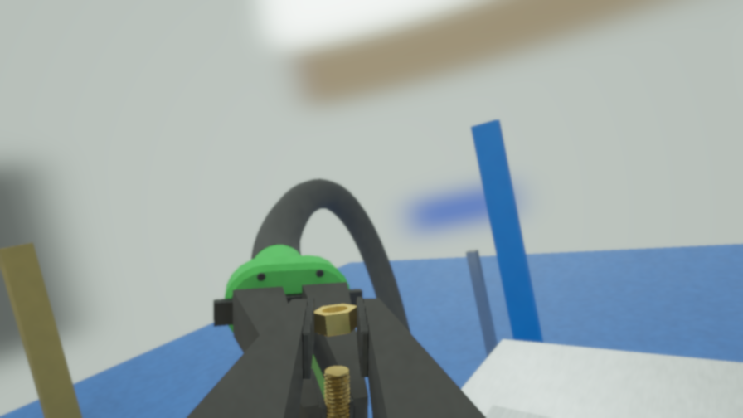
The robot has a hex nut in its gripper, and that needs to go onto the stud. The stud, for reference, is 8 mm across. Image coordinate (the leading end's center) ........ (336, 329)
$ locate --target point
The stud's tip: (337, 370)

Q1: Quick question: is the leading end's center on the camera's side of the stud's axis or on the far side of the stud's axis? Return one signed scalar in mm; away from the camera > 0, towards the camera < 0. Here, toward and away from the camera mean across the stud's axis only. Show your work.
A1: Leading end at (336, 329), stud at (337, 370)
Gap along the axis ≈ 10.9 mm
Pushed straight on, it lands at (336, 362)
Its miss has a component of 7.7 px away from the camera
Scale that way ≈ 1.16 px/mm
Offset = 7.7 / 1.16 = 6.6 mm
=> +6.6
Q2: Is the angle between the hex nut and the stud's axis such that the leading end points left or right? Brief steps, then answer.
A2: Leading end at (336, 329)
10 mm back along its center line: (333, 299)
If it were straight, that would be at (336, 299)
The difference has a component of 2.9 px left
At about 3.01 px/mm, that's 2.9 / 3.01 = 1.0 mm
Its tail end leans asin(1.0 / 10) = 6° that way, so its leading end points right
=> right
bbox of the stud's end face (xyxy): [324, 365, 349, 375]
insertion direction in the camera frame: [0.00, 1.00, -0.02]
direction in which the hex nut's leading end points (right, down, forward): [0.10, 1.00, -0.01]
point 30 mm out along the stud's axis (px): (337, 274)
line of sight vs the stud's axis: 69 degrees
